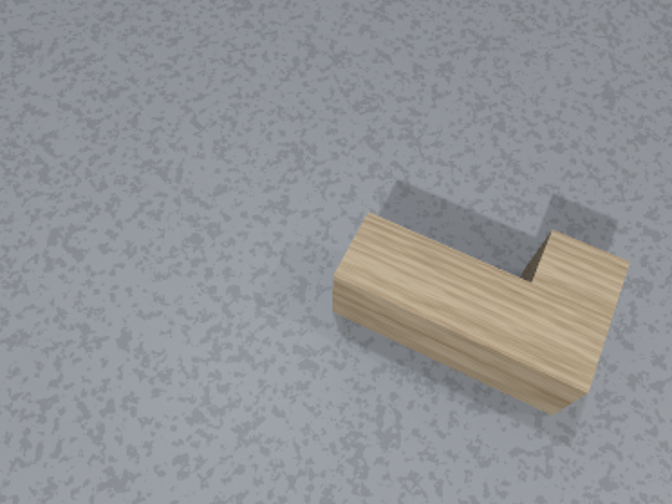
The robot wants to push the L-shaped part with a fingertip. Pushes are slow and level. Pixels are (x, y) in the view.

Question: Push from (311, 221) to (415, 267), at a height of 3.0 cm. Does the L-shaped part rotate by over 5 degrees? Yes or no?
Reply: No
